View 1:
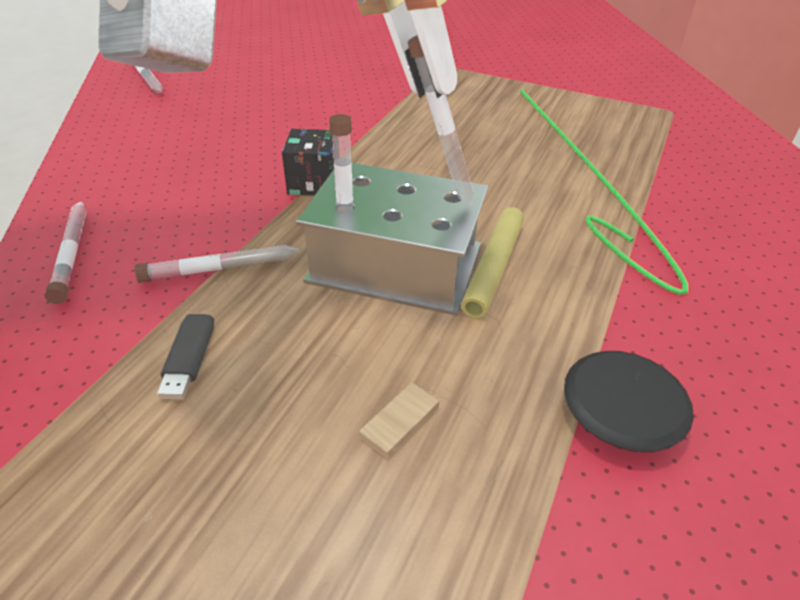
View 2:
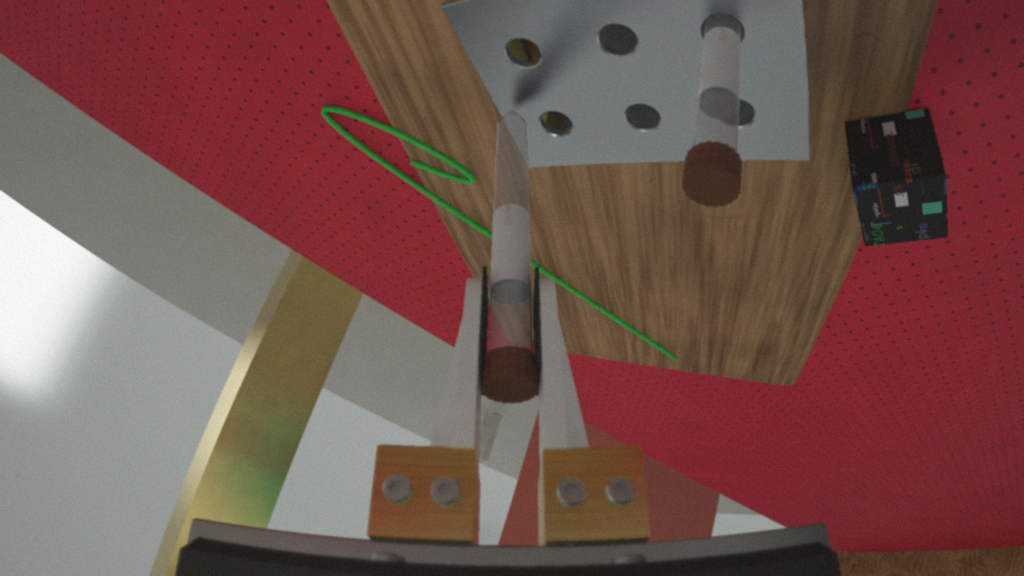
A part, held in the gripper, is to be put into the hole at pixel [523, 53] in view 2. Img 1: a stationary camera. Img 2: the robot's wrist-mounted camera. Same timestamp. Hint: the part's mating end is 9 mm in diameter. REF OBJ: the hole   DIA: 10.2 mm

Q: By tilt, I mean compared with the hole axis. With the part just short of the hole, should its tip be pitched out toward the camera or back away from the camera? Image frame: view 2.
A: Out toward the camera
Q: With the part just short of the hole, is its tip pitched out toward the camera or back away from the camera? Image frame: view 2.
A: Back away from the camera
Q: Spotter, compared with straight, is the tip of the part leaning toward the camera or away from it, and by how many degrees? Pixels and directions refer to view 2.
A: Away from the camera, 15°
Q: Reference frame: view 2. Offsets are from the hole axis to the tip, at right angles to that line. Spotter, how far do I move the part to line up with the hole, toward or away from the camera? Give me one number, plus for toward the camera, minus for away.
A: +21.9 mm
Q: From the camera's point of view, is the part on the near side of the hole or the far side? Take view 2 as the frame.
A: The far side.
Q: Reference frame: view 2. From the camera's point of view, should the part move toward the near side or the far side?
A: Toward the near side.
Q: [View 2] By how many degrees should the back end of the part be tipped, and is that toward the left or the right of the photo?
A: 12°, toward the left.
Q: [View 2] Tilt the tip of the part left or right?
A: Right
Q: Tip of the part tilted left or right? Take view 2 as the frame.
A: Left
